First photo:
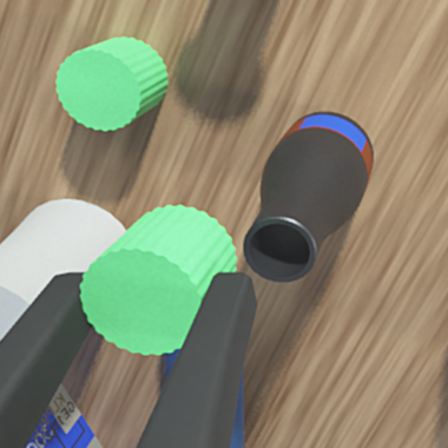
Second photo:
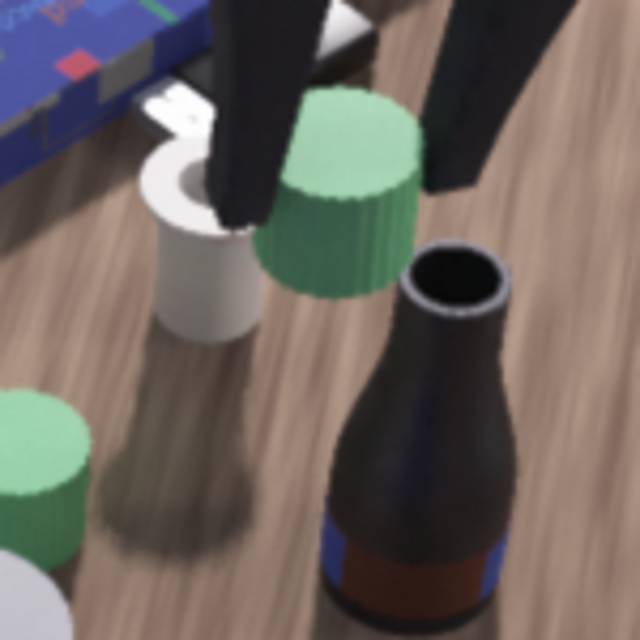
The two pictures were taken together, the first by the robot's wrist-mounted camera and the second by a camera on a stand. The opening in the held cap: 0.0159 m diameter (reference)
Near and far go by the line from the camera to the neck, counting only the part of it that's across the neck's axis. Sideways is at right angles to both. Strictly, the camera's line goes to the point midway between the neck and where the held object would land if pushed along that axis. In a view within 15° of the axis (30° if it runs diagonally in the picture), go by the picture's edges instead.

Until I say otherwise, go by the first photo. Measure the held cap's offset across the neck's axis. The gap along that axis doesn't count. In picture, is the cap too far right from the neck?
No
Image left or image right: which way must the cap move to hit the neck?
Image right
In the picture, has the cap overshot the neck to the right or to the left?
It has overshot to the left.
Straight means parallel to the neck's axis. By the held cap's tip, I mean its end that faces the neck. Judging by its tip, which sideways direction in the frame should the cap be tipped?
Left
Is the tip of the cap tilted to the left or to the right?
The tip is tilted to the right.
